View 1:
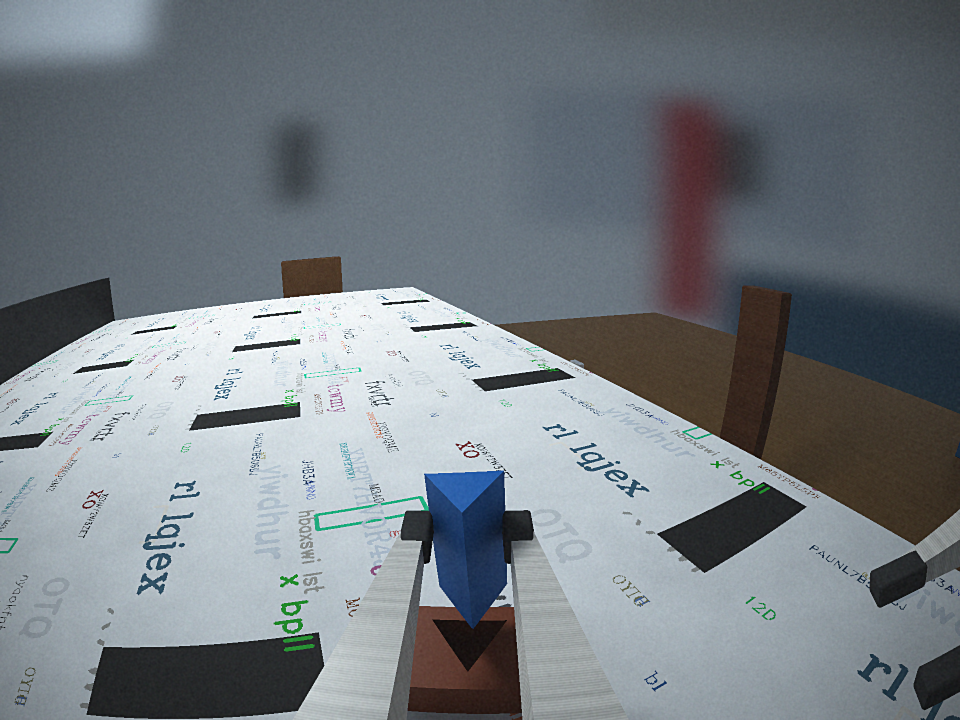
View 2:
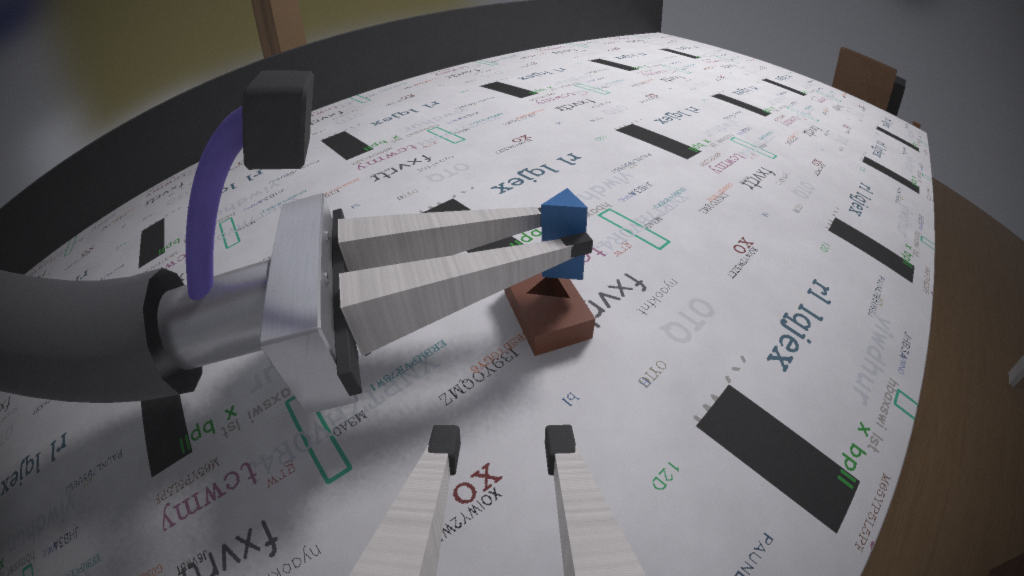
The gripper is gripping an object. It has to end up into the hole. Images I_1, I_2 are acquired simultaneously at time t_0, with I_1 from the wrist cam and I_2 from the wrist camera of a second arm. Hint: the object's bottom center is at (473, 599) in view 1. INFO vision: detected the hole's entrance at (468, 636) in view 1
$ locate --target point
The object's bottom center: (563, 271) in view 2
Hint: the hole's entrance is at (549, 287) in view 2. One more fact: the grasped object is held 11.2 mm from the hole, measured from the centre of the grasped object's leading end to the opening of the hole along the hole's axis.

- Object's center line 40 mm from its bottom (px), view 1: (464, 504)
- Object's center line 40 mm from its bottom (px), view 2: (565, 210)
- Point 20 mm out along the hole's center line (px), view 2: (550, 260)
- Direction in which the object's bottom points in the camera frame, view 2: [0.05, 0.76, 0.65]
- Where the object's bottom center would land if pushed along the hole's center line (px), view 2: (562, 285)
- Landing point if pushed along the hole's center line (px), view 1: (473, 620)

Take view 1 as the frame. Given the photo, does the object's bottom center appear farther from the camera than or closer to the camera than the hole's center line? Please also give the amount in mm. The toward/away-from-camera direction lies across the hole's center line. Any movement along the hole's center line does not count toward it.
Farther, 7.7 mm

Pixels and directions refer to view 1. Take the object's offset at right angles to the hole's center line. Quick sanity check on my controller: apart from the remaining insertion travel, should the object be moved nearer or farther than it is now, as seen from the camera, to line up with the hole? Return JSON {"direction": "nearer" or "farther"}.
{"direction": "nearer"}

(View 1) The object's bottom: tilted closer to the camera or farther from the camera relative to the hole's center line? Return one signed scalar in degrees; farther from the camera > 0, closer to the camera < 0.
0

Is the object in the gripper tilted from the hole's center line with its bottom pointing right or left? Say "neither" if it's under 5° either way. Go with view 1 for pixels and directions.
neither

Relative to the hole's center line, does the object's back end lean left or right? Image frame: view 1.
Left

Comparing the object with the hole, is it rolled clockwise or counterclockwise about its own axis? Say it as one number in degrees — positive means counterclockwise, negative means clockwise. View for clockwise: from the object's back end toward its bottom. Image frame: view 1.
1

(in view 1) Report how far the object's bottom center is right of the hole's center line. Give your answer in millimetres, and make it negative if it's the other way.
1.7

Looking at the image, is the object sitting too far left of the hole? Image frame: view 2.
No

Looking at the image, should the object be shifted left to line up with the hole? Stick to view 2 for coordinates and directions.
Yes
